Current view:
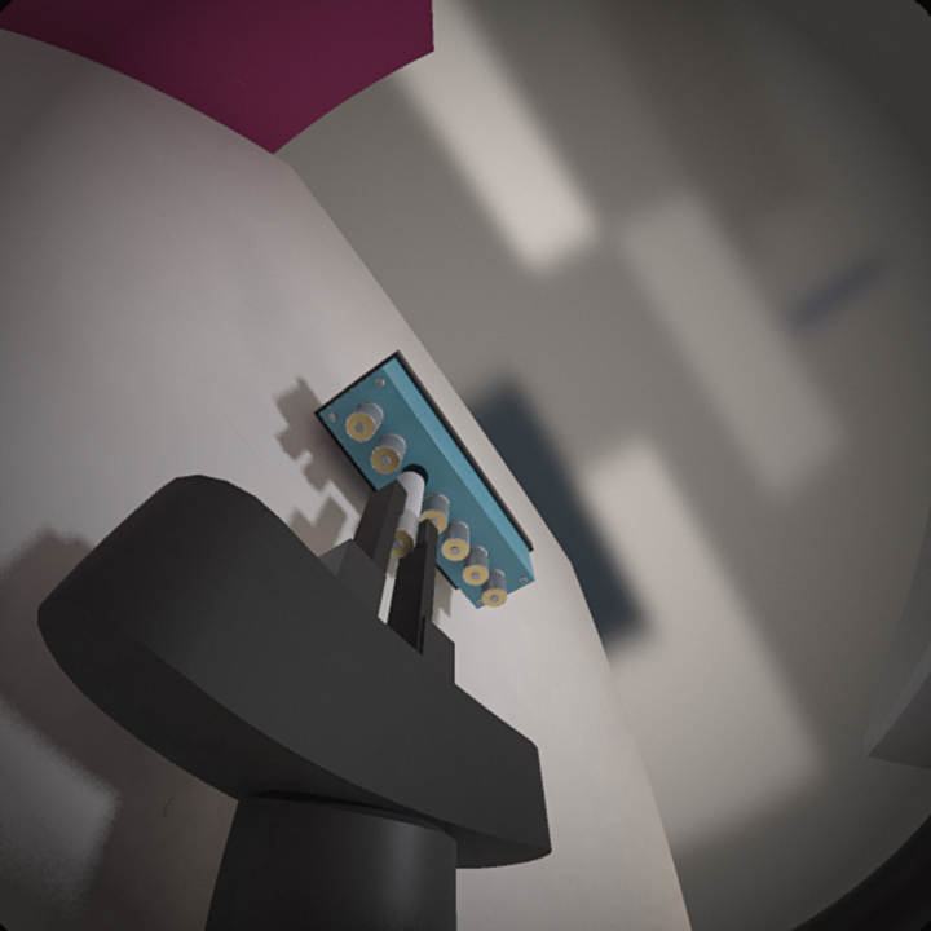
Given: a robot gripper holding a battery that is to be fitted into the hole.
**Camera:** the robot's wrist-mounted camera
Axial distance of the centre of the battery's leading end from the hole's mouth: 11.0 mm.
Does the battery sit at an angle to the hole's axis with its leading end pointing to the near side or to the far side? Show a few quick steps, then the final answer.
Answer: If it were straight, the battery would be seen about 26° from end-on
It's seen about 28° from end-on
Its tail end leans 28 - 26 = 2° to the far side, so its leading end points to the near side
So: Near side

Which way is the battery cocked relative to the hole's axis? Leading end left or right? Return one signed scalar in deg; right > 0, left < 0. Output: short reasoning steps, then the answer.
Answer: Leading end at [410, 484]
50 mm back along its center line: [396, 543]
If it were straight, that would be at [393, 538]
The difference has a component of 4.2 px right
At about 2.59 px/mm, that's 4.2 / 2.59 = 1.6 mm
Its tail end leans asin(1.6 / 50) = 2° that way, so its leading end points left
So: -2

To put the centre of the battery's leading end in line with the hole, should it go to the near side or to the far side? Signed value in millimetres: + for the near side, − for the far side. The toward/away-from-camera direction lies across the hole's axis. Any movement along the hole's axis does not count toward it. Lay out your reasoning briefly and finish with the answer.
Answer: Leading end at [410, 484], hole at [414, 477]
Gap along the axis ≈ 11.0 mm
Pushed straight in, it lands at [412, 475]
Its miss has a component of 1.0 px to the near side
Scale that way ≈ 1.75 px/mm
Offset = 1.0 / 1.75 = 0.6 mm
So: -0.6

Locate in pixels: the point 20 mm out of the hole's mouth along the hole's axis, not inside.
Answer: [409, 493]
